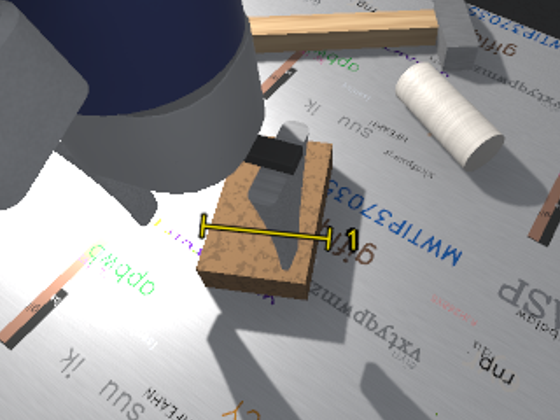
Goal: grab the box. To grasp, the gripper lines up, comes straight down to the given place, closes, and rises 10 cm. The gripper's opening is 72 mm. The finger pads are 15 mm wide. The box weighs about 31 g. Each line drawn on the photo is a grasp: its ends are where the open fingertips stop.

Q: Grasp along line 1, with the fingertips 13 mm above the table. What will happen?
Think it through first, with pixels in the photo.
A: Open fingertips: (202, 225) and (328, 238)
Way in: clear.
The fingers overlap it by 10 mm from their tips.
Width at the pads: 57 mm
Once gripped, the pads press on it head-on.
Weight: about 31 g
Center of mass: (271, 211), 15 mm horizontally from the middle of where it's gripped
The pads can hold that.
Answer: It's held firmly, and lifts cleanly.
